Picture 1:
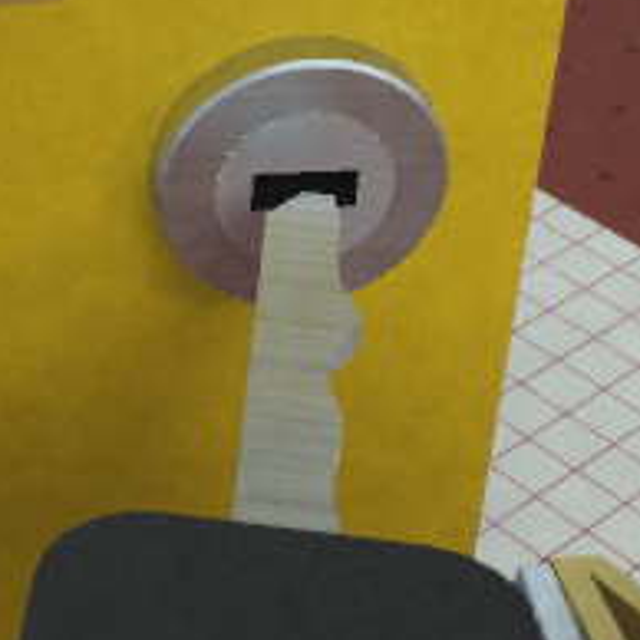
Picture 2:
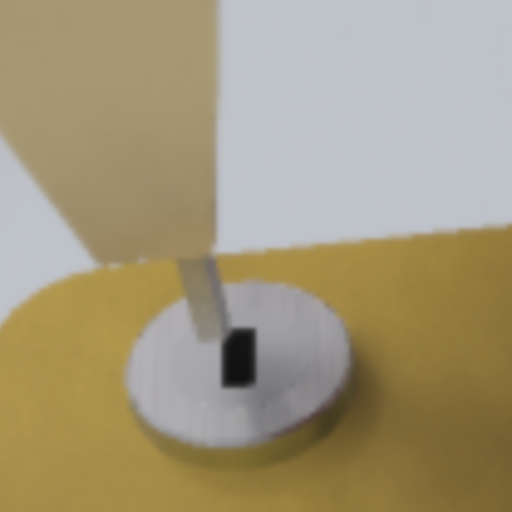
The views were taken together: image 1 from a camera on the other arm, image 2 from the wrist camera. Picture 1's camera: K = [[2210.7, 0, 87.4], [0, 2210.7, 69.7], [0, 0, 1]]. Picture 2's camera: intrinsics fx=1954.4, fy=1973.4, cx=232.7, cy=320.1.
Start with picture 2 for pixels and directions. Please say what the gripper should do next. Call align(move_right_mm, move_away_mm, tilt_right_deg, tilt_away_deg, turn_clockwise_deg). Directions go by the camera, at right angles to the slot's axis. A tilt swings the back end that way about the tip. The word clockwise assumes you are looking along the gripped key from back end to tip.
align(1.4, -0.1, 2, 14, -1)

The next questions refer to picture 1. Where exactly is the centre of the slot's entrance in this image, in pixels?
[304, 190]

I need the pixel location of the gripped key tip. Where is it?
[317, 207]

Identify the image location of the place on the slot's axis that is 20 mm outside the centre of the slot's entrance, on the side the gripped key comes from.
[370, 376]

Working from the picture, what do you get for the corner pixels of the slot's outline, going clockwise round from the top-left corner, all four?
[253, 173], [359, 169], [355, 206], [250, 210]

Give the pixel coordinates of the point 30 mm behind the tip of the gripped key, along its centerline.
[293, 514]

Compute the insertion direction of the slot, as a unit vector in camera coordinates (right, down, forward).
[-0.12, -0.52, 0.85]

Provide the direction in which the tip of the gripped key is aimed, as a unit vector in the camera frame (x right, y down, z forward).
[0.13, -0.51, 0.85]

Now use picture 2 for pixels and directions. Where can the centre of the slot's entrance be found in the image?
[238, 357]

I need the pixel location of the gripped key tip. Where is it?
[216, 327]

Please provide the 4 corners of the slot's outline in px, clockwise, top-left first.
[221, 330], [254, 327], [255, 386], [221, 389]

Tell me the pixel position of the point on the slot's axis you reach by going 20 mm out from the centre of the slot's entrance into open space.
[206, 185]

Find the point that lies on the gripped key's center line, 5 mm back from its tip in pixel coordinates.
[208, 296]

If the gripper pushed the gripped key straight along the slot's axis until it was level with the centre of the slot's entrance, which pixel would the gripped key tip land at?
[222, 360]

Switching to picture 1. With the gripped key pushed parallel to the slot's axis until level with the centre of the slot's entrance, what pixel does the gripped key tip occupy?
[304, 173]

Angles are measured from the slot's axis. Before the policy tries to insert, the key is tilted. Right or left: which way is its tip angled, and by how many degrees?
Right, 13.3 degrees
